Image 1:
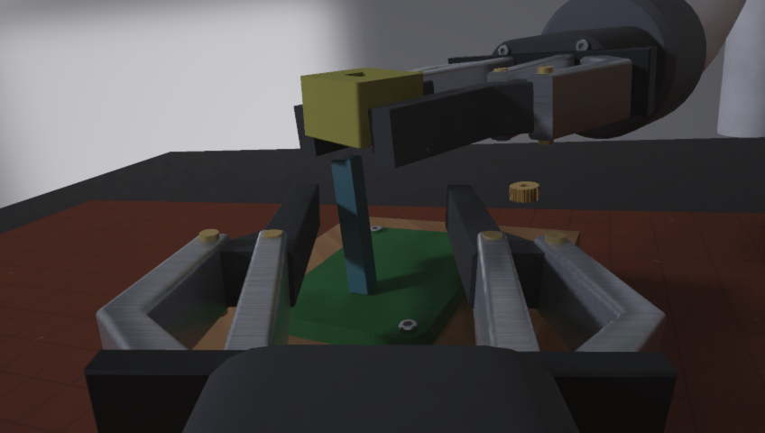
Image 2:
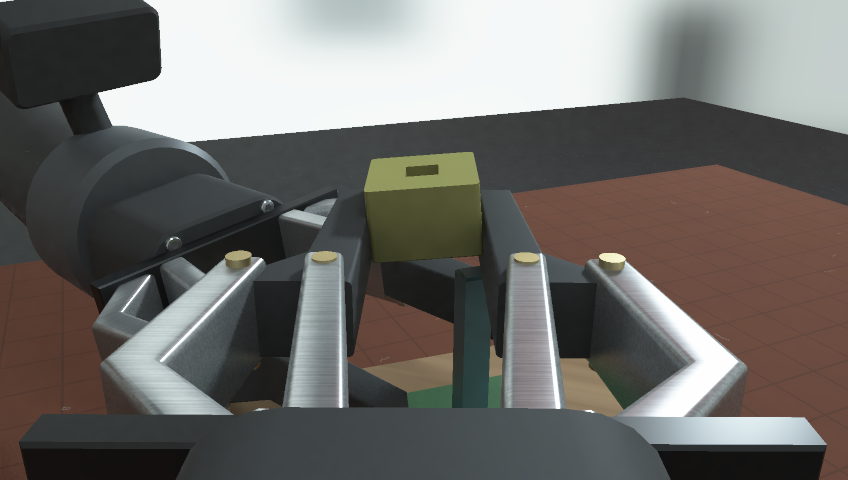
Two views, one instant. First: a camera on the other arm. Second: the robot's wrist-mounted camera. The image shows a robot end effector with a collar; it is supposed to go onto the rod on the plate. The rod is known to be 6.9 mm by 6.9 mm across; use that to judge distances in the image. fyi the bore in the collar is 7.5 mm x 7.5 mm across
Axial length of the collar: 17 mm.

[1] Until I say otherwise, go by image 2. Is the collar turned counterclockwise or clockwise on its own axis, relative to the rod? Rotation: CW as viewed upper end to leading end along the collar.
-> Clockwise

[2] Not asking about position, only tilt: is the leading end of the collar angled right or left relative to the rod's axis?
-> Right

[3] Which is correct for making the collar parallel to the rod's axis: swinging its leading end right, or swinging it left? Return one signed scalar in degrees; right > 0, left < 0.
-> -5
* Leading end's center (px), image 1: (364, 134)
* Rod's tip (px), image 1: (346, 157)
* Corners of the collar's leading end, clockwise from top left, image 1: (303, 135), (367, 121), (425, 132), (360, 149)
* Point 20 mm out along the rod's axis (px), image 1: (337, 91)
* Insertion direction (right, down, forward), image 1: [0.11, 0.94, 0.33]
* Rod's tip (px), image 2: (473, 271)
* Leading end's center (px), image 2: (427, 238)
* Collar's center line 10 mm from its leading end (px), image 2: (424, 198)
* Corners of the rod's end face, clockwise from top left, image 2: (458, 268), (480, 265), (489, 274), (467, 277)
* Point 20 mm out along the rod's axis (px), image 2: (476, 191)
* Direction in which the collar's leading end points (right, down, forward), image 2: [0.08, 0.92, 0.38]
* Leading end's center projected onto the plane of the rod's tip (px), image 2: (427, 269)
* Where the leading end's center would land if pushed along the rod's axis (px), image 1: (367, 161)

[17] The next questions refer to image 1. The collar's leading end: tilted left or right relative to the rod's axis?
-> Left

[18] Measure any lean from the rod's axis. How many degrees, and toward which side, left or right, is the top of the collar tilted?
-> 4 degrees, right
